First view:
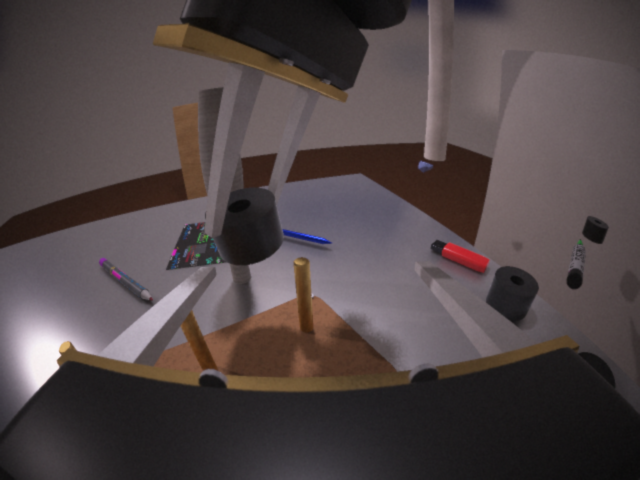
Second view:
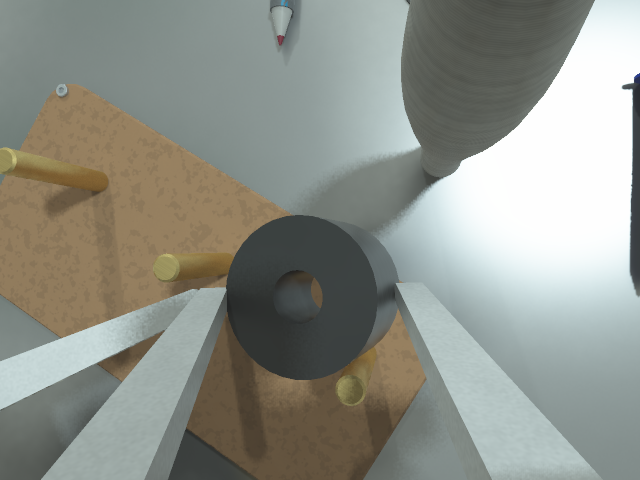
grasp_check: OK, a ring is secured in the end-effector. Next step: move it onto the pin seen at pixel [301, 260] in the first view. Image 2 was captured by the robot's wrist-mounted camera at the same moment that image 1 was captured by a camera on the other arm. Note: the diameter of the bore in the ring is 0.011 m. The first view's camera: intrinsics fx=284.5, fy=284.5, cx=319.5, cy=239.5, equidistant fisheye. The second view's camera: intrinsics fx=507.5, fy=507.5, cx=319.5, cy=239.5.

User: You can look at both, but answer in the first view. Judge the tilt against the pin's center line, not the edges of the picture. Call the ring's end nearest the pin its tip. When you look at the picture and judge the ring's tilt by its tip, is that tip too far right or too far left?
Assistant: The tip is too far right.
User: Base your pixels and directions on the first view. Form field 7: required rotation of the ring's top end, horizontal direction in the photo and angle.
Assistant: Right, 7°
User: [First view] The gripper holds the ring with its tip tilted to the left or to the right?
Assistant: The tip is tilted to the right.
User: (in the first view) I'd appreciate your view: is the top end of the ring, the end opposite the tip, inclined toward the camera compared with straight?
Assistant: Yes
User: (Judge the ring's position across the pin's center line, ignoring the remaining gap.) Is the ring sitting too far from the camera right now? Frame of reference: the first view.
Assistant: Yes
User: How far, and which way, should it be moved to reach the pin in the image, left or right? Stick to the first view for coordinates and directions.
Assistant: 23.3 mm right
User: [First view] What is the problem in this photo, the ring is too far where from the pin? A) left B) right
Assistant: A
